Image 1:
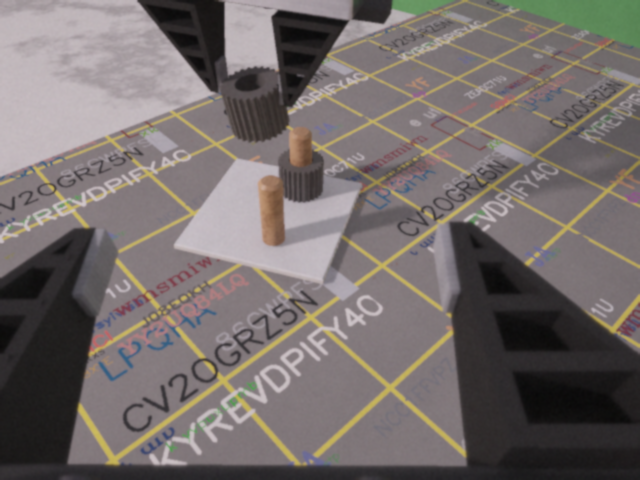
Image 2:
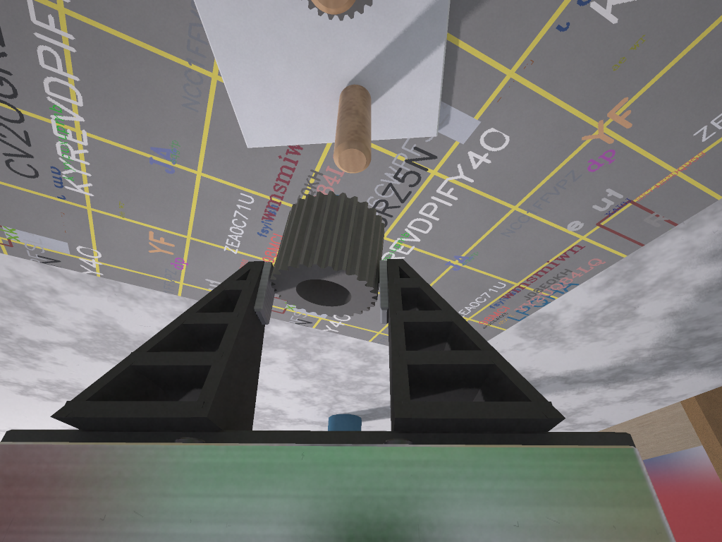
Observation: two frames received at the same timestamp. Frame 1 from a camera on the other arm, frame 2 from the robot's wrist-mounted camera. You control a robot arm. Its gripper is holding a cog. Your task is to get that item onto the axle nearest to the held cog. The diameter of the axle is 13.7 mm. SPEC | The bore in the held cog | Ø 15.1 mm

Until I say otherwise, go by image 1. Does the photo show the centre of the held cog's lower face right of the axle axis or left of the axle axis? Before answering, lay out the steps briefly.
Leading end at (260, 124), axle at (270, 180)
Gap along the axis ≈ 33.0 mm
Pushed straight on, it lands at (264, 178)
Its miss has a component of 5.4 px left
Scale that way ≈ 1.87 px/mm
Offset = 5.4 / 1.87 = 2.9 mm
Answer: Left

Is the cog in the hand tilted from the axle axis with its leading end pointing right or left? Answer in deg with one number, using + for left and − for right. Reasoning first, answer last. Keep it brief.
Leading end at (260, 124)
20 mm back along its center line: (252, 89)
If it were straight, that would be at (258, 87)
The difference has a component of 6.1 px left
At about 2.15 px/mm, that's 6.1 / 2.15 = 2.8 mm
Its rear end leans asin(2.8 / 20) = 8° that way, so its leading end points right
Answer: -8
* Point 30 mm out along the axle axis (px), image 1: (267, 132)
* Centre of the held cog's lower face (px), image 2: (336, 225)
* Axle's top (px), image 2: (352, 160)
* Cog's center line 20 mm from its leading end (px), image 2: (325, 282)
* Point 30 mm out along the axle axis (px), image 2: (349, 219)
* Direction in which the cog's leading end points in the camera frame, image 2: [0.12, -0.85, 0.52]
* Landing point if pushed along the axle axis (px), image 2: (342, 159)

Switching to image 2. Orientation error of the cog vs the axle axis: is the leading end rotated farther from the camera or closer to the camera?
Closer
